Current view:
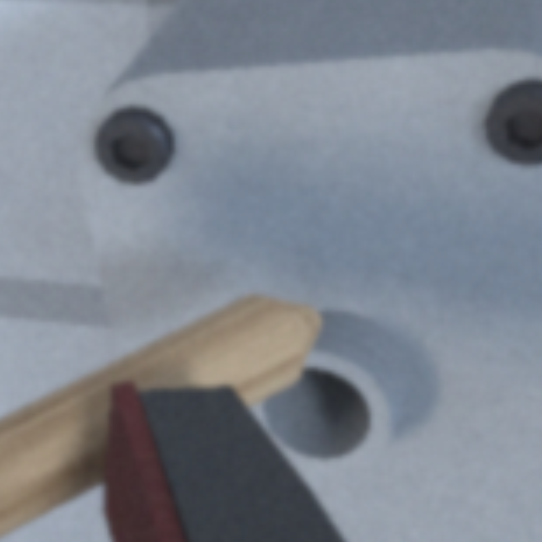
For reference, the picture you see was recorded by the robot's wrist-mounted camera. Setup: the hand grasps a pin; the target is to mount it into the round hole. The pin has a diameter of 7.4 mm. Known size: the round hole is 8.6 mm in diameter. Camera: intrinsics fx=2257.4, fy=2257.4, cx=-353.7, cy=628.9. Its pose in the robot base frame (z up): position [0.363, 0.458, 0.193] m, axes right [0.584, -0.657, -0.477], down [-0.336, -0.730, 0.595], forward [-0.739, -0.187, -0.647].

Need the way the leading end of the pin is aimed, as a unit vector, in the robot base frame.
[0.39, -0.30, -0.87]
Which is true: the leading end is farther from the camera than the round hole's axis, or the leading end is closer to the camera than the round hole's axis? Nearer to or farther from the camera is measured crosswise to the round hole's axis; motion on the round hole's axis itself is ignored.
closer
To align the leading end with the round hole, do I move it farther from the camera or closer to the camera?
farther
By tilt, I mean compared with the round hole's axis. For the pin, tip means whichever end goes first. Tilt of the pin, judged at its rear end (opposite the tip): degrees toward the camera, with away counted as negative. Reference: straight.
-13°
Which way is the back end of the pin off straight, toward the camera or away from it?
Away from the camera, by 13°.
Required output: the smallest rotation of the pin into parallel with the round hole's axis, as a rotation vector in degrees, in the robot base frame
[18, 24, 0]
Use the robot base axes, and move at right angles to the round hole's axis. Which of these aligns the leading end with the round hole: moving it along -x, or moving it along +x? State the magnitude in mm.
9.1 mm -x
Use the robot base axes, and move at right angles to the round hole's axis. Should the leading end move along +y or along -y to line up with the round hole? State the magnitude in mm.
9.4 mm -y
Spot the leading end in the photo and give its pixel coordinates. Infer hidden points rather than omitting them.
(311, 318)
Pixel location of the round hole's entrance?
(316, 413)
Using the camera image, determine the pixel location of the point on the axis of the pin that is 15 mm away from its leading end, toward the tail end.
(154, 398)
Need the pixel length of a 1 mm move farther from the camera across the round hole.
10.4
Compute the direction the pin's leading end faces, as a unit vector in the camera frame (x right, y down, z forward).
[0.84, -0.43, 0.33]
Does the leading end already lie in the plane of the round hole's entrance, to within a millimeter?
no
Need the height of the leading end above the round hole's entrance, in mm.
7.0
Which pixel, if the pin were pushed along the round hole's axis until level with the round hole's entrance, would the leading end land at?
(338, 271)
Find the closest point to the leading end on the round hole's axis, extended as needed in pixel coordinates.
(290, 461)
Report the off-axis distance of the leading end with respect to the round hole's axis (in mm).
13.1
